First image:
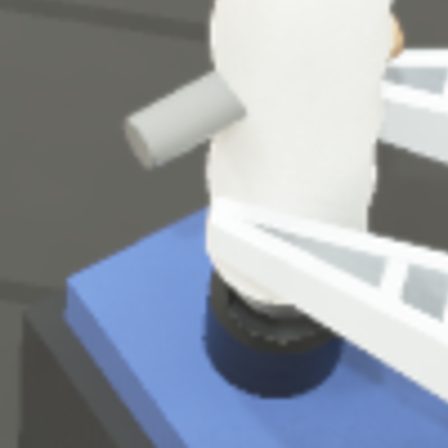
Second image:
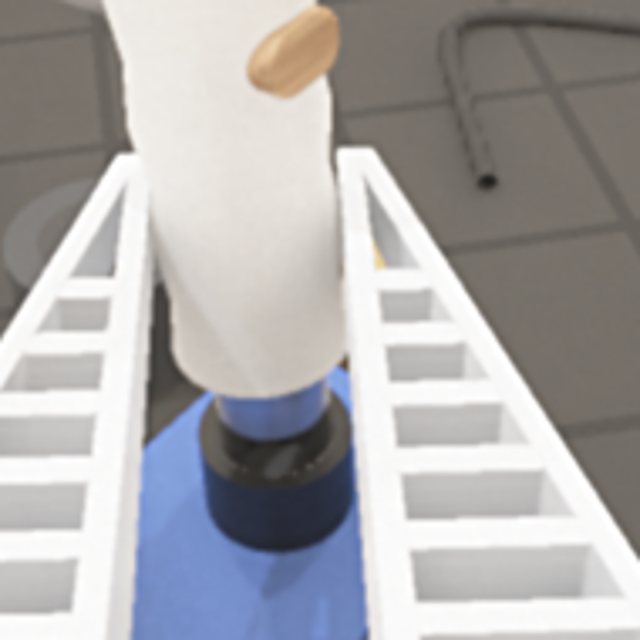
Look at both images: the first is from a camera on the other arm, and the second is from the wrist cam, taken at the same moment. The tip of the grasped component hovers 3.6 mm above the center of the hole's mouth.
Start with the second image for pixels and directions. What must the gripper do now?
Swing the grasped component's back end 3° to the right and 2° nearer to the camera, pivoting on its bottom. Then slide it straight in.
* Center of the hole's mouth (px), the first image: (280, 292)
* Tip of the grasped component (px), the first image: (283, 273)
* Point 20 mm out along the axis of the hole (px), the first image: (298, 180)
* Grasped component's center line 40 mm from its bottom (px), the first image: (300, 45)
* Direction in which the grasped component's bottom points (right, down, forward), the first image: [0.06, 0.50, 0.87]
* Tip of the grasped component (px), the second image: (273, 400)
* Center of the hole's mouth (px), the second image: (275, 428)
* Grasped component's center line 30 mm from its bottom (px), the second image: (229, 113)
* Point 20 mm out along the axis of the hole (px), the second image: (262, 258)
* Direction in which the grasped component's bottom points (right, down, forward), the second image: [0.10, 0.80, 0.59]
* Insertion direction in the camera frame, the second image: [0.05, 0.78, 0.62]
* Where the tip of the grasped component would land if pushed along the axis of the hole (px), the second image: (275, 428)
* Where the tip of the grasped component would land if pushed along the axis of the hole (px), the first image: (280, 292)
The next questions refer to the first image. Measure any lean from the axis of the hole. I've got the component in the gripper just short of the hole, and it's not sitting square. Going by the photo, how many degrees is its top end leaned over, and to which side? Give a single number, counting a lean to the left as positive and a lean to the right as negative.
3°
